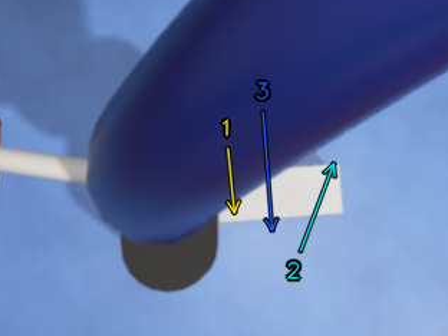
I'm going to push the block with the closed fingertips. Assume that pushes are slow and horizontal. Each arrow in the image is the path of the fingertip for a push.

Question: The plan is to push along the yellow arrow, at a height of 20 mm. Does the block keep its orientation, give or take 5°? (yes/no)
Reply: no
